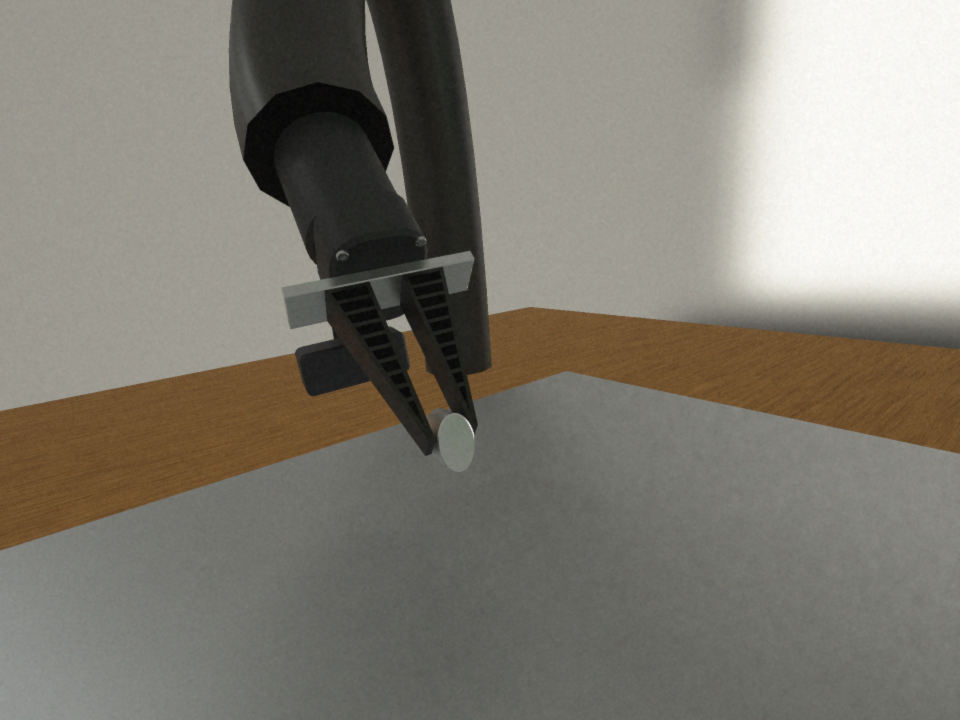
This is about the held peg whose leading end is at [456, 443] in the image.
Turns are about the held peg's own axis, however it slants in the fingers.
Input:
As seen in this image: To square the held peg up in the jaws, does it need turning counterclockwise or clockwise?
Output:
Counterclockwise
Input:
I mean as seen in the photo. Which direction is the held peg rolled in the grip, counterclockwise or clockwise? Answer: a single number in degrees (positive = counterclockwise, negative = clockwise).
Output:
-8
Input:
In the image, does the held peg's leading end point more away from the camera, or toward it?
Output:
Toward
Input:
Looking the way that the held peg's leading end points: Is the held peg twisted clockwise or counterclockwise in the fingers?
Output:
Counterclockwise
